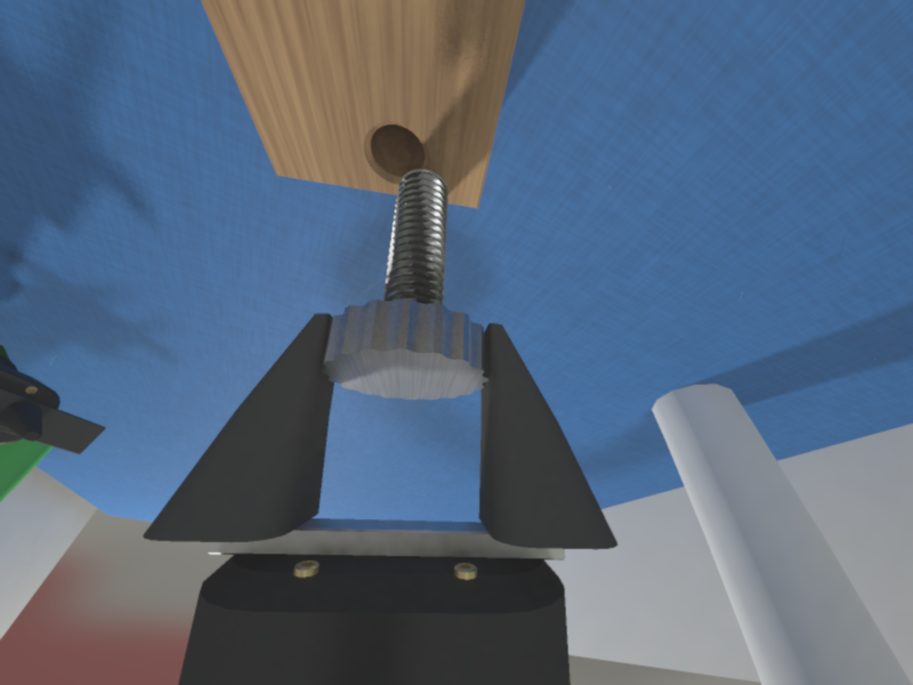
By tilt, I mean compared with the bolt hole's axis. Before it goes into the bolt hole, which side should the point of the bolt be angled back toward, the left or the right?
It should be angled back toward the right.
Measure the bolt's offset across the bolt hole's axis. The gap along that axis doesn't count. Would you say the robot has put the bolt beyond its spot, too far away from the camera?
Yes
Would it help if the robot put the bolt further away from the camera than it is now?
No
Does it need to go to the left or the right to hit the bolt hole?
left
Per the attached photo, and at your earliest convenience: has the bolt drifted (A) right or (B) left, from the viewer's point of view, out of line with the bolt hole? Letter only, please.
A
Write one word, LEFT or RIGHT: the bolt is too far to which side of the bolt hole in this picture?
RIGHT
